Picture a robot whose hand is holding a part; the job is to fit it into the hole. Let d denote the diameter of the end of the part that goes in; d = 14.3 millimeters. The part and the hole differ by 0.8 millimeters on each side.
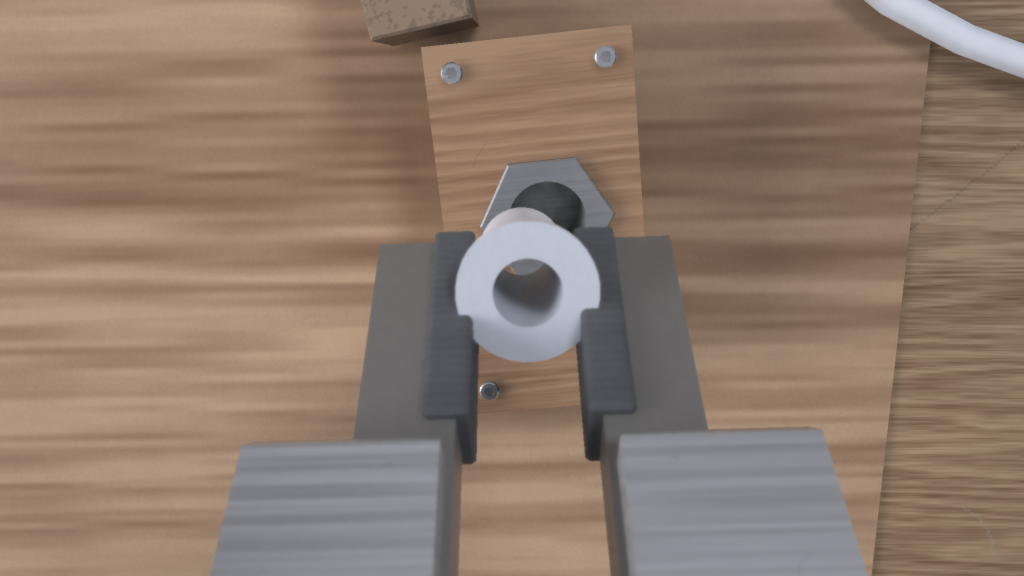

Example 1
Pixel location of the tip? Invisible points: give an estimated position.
[521, 248]
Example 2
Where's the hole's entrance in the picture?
[547, 220]
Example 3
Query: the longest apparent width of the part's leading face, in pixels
82
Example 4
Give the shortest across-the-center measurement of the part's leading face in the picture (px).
81
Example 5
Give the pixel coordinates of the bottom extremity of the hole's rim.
[546, 258]
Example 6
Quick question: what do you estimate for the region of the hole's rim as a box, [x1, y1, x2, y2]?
[508, 181, 586, 258]
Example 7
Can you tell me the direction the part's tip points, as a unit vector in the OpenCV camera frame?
[-0.01, -0.23, 0.97]
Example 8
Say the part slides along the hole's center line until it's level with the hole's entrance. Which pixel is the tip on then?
[521, 221]
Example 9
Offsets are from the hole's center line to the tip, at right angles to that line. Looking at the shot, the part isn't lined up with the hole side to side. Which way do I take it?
Right
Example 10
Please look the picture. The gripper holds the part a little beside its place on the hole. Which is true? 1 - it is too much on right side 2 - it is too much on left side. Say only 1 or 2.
2
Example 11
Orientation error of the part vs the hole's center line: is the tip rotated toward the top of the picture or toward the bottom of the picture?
down
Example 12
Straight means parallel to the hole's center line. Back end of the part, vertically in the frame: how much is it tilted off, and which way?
2°, up
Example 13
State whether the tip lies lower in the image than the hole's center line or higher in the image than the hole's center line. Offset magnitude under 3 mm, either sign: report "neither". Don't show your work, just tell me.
neither
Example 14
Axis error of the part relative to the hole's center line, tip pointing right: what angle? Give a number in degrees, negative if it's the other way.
-1
